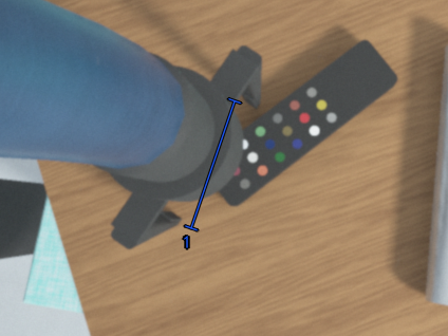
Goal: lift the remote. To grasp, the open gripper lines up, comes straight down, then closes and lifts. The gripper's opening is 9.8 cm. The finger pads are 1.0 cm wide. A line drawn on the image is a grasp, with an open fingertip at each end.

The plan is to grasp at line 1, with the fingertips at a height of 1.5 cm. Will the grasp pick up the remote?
No.
